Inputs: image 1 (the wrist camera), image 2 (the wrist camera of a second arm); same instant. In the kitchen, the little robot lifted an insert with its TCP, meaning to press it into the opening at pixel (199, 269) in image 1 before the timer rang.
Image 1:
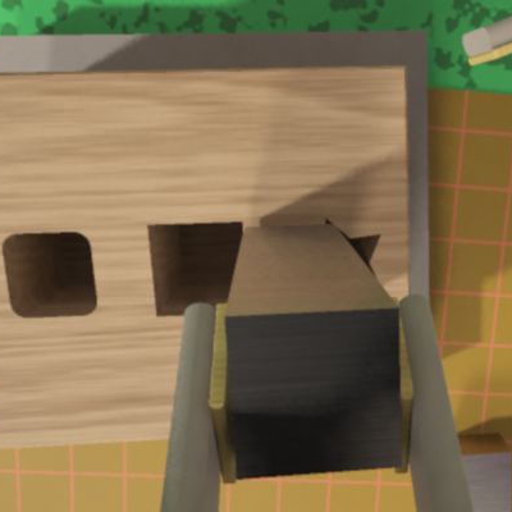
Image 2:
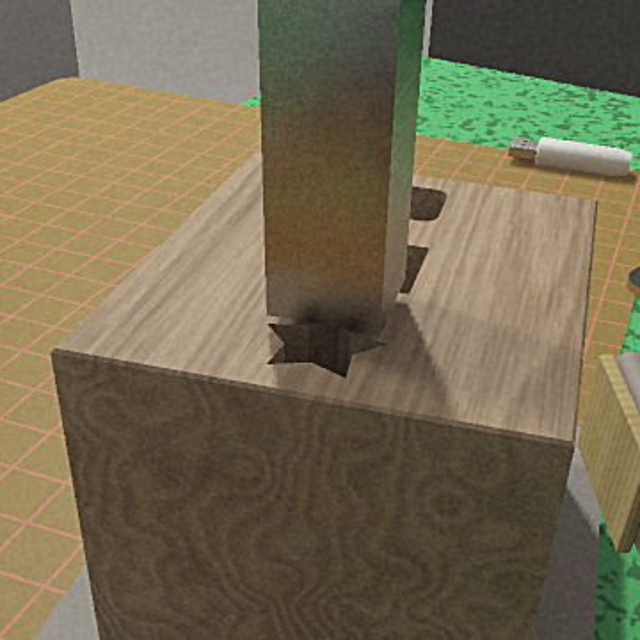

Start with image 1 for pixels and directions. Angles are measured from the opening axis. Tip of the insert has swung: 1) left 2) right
1
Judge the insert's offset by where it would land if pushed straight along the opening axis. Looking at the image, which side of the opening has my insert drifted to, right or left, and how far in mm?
Right, 16.0 mm
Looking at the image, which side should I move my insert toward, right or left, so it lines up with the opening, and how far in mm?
Left, 16.0 mm
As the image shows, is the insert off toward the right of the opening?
Yes
